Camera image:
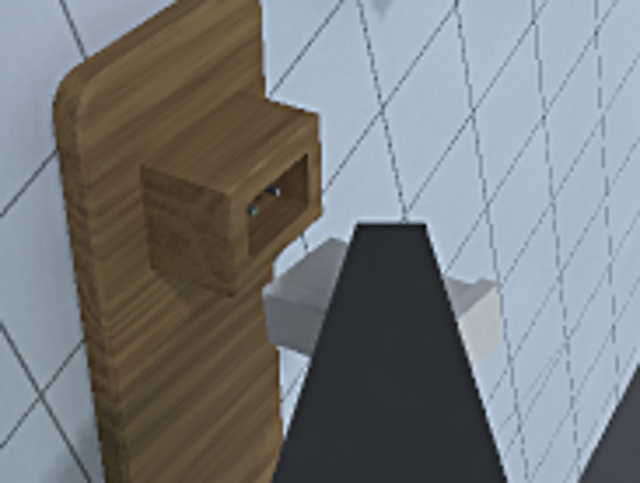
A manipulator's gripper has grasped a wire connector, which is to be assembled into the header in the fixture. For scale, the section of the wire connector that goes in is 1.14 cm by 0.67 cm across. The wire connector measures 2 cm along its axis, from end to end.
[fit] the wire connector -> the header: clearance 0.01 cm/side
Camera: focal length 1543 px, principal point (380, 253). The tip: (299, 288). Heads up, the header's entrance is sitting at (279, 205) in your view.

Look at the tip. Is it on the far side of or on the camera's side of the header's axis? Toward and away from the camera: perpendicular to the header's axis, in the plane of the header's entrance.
Camera's side

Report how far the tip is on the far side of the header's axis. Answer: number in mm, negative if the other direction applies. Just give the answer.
-3

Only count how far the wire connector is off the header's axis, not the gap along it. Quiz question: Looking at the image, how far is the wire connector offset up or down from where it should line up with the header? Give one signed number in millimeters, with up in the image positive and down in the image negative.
-7 mm

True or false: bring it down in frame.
False

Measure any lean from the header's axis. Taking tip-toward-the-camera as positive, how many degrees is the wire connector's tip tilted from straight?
-7.6 degrees

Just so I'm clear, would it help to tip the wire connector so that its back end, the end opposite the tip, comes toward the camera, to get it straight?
No

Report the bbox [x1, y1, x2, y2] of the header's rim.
[246, 151, 309, 260]

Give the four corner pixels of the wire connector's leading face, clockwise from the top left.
(259, 288), (331, 233), (336, 288), (267, 344)

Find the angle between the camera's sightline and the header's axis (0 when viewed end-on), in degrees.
61.8 degrees

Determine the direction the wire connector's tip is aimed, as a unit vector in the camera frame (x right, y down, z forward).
[-0.80, -0.27, 0.53]

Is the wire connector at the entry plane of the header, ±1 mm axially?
No

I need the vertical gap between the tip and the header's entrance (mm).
7 mm

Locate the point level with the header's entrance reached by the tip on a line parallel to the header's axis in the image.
(245, 269)
